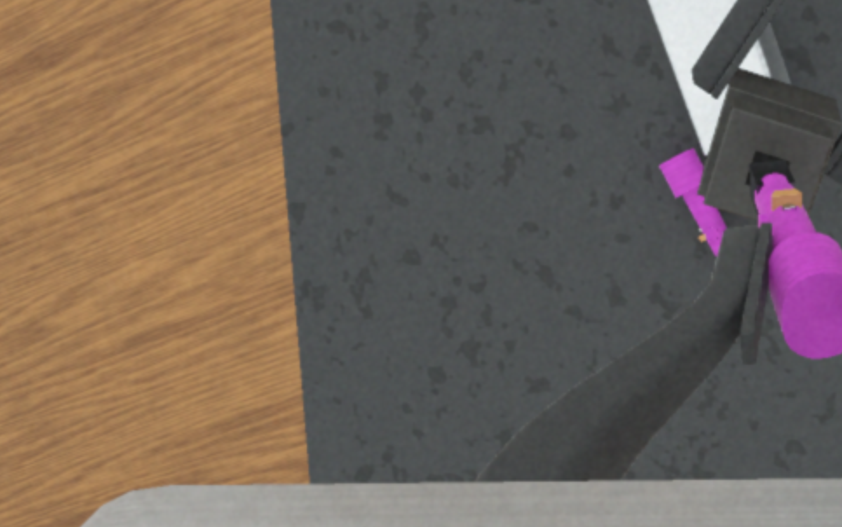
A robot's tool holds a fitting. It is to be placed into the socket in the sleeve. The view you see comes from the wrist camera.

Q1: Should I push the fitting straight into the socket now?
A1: No. Swing the fitting's tail end 10° to the left and 5° toward the viewer, pivoting on its tip. Twist it 20° clockwise, as seen from its tail end. Then guide it straight in.
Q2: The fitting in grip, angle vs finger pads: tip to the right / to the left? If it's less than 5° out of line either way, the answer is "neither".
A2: left
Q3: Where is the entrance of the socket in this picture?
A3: (767, 172)
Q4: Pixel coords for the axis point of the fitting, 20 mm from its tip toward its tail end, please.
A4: (786, 224)
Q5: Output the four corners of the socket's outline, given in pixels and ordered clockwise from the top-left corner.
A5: (755, 150), (790, 161), (779, 195), (744, 184)
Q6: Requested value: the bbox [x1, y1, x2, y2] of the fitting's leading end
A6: [748, 159, 786, 196]
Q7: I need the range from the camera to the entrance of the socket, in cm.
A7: 18.2 cm
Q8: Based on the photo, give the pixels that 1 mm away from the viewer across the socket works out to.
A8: 5.3
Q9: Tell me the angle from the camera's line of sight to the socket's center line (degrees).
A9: 17°
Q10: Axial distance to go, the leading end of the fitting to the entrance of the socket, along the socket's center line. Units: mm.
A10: 3.3 mm
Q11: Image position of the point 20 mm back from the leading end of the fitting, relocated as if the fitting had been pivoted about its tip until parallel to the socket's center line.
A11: (765, 214)
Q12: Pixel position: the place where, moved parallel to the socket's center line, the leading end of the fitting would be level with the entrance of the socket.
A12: (767, 172)
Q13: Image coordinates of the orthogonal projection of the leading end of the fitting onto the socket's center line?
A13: (767, 178)
